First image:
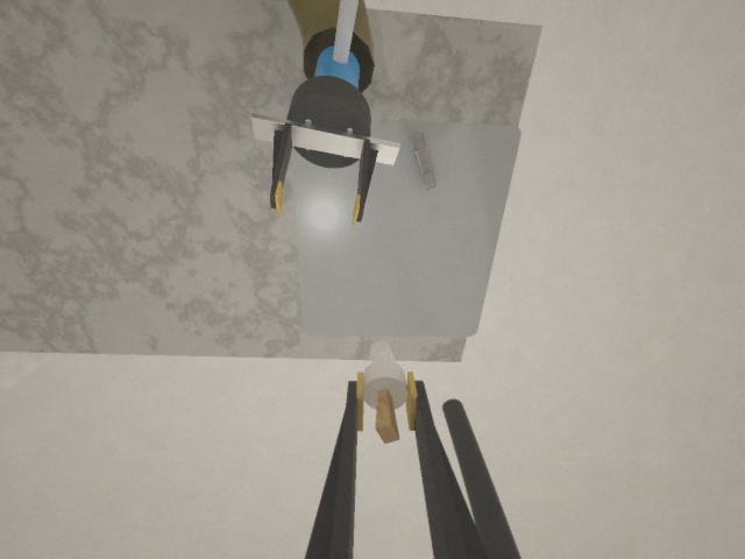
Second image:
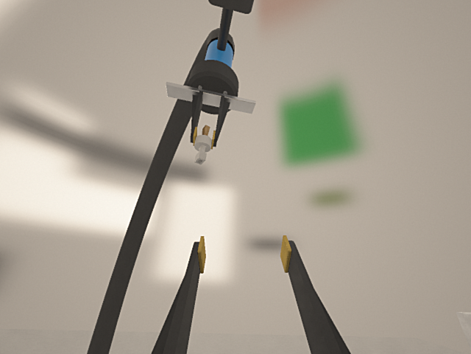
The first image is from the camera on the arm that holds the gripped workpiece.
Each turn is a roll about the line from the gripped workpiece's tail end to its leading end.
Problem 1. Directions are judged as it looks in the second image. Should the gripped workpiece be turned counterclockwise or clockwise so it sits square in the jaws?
counterclockwise
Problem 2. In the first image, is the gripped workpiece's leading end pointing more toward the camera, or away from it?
away
